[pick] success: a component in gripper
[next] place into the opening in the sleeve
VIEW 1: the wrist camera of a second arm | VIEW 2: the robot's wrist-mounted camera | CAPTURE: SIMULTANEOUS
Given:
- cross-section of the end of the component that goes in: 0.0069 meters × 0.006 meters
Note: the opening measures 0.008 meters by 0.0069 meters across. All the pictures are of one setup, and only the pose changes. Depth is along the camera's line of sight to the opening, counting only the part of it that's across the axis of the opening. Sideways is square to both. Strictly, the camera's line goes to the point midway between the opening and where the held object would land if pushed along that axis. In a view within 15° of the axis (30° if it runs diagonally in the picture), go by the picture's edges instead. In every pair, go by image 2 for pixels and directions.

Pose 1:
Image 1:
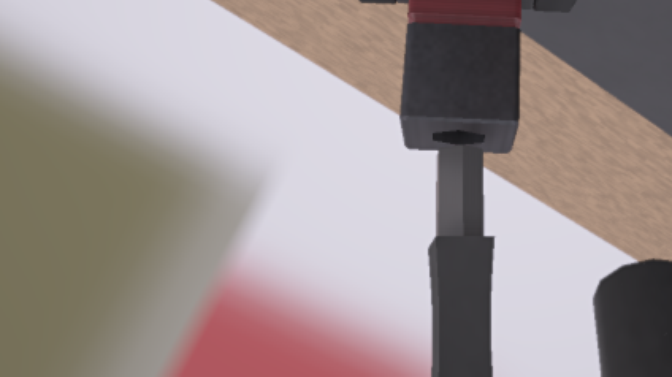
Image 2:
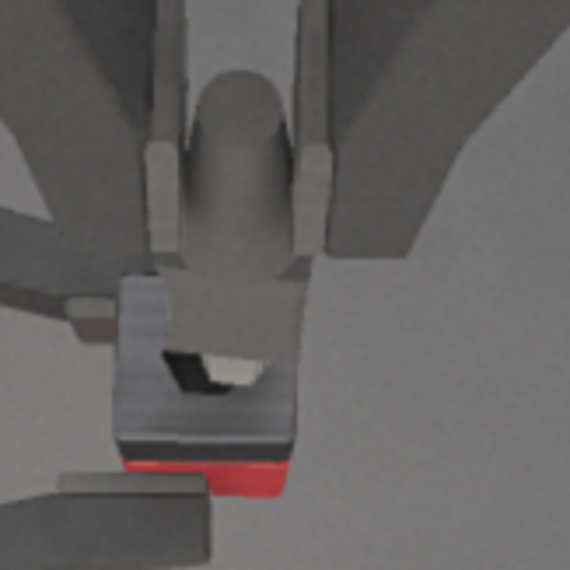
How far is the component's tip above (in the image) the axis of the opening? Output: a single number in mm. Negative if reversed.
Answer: 0.2
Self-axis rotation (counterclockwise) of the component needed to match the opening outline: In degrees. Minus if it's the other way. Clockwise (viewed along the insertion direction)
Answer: 6
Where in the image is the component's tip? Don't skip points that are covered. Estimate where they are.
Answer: [235, 351]
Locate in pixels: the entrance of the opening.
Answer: [206, 355]

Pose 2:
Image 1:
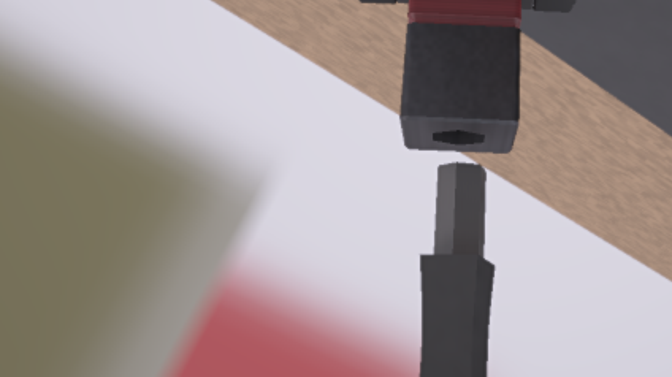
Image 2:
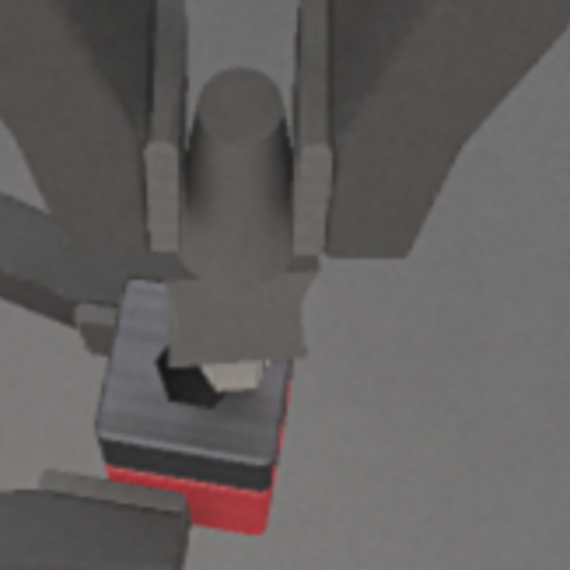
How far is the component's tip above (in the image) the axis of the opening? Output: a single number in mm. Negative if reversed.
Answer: 0.2
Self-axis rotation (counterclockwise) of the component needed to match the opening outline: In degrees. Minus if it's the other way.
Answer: -14
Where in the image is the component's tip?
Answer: [234, 357]
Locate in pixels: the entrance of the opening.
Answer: [198, 368]

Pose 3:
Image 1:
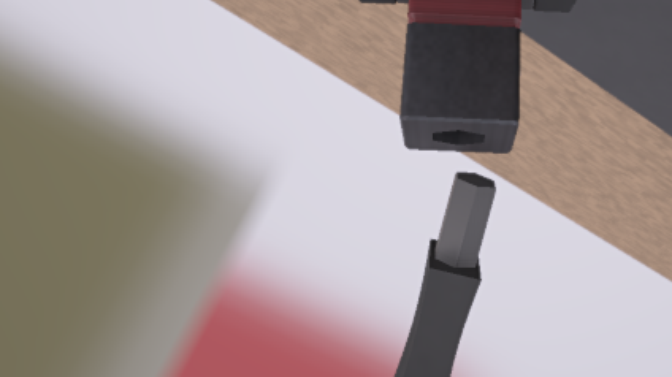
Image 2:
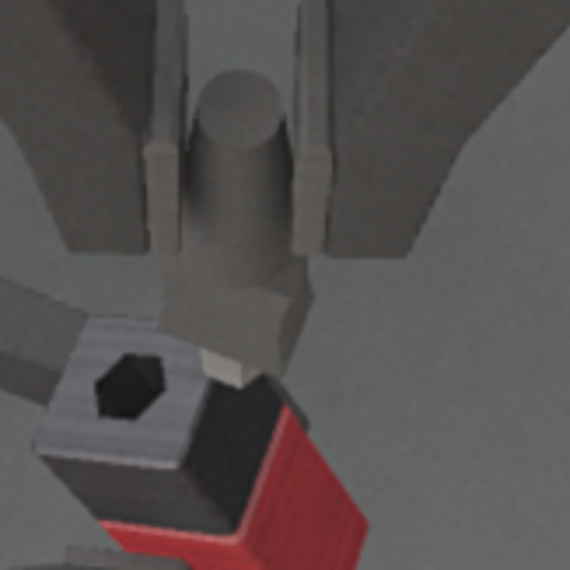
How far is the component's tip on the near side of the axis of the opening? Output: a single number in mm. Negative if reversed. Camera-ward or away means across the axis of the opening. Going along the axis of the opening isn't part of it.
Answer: 7.1
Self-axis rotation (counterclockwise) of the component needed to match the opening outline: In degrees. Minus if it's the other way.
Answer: 5
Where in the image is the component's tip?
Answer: [235, 351]
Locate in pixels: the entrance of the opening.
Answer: [130, 386]

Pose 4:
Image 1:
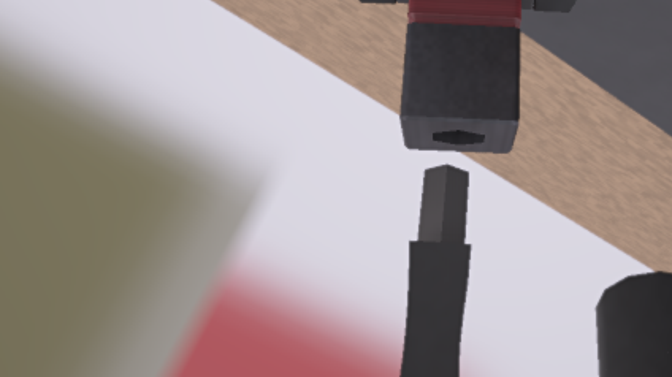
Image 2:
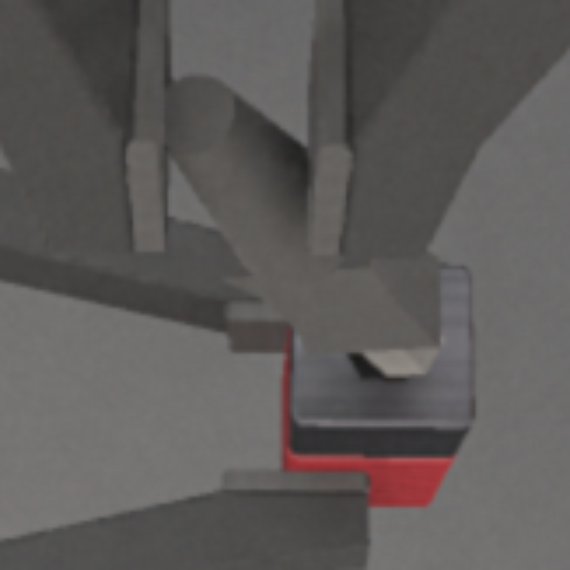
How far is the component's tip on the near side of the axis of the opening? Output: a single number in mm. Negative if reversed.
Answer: 0.8
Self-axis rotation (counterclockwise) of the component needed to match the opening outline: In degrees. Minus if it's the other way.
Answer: 0
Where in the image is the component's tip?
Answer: [407, 342]
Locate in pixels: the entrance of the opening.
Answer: [383, 342]
